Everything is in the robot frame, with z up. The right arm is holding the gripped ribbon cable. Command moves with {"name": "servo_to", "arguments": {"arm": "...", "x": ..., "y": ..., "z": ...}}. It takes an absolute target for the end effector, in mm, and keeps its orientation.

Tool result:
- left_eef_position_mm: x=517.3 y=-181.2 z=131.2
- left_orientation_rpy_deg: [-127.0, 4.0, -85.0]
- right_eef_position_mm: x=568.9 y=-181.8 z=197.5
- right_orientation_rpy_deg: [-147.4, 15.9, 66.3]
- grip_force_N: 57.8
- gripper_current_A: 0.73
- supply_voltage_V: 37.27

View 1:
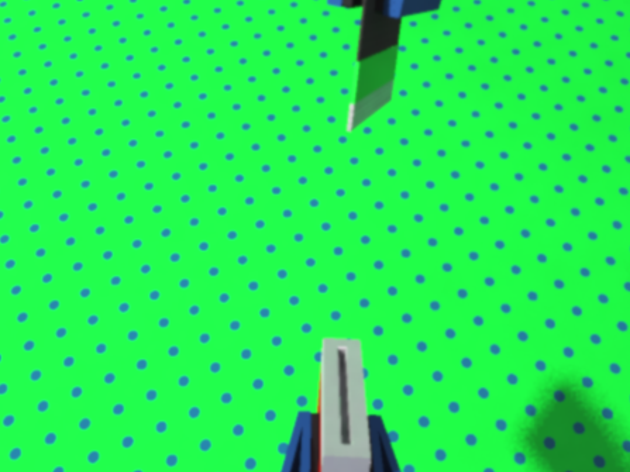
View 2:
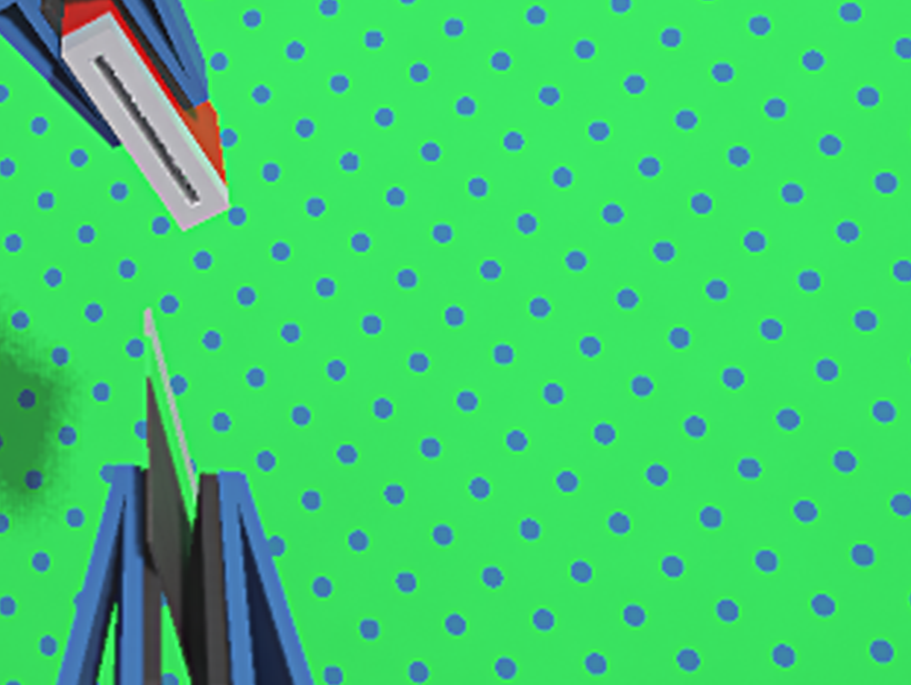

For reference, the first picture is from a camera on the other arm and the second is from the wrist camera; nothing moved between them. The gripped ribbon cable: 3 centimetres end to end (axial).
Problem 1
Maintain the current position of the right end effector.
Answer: {"name": "servo_to", "arguments": {"arm": "right", "x": 568.9, "y": -181.8, "z": 197.5}}
